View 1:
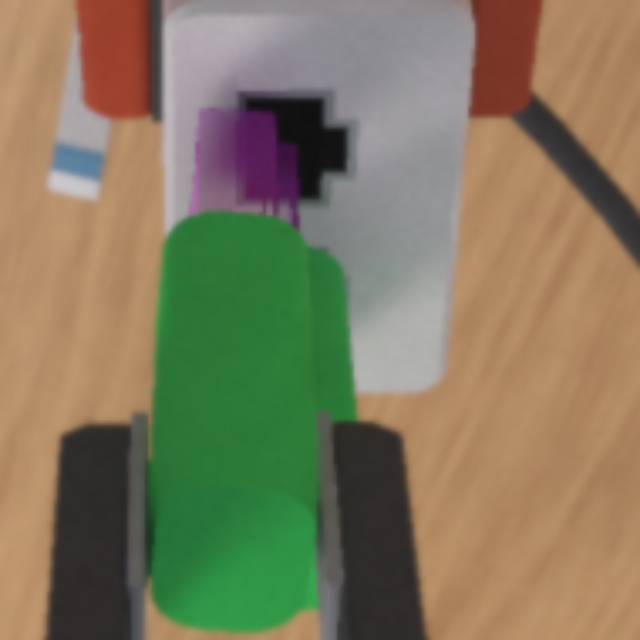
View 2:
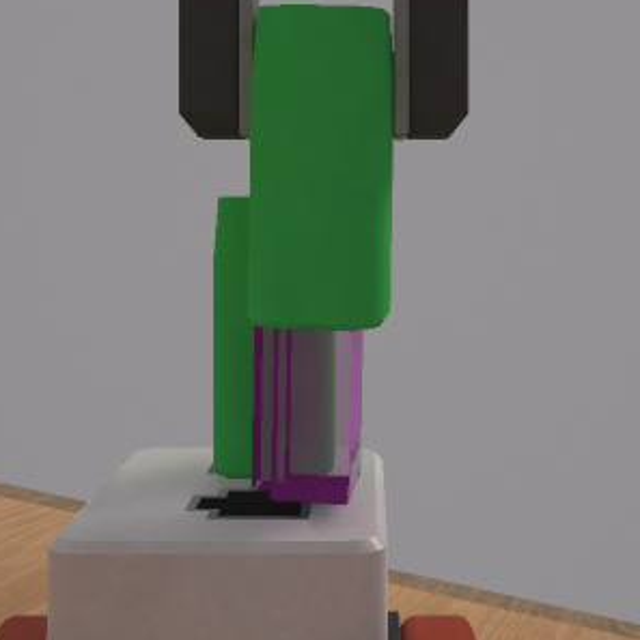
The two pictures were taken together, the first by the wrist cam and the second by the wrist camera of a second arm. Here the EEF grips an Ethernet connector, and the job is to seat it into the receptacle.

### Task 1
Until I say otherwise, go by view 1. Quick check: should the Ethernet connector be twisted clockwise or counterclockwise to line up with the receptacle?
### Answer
counterclockwise
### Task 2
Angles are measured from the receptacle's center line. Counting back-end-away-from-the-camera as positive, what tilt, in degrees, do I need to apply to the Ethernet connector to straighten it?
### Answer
2 degrees
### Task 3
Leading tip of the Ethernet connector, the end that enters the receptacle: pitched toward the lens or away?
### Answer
Away
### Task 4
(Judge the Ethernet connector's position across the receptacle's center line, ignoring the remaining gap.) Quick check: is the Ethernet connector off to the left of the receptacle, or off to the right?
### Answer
It's off to the left.
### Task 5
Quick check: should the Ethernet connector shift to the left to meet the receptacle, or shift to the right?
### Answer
It should shift to the right.
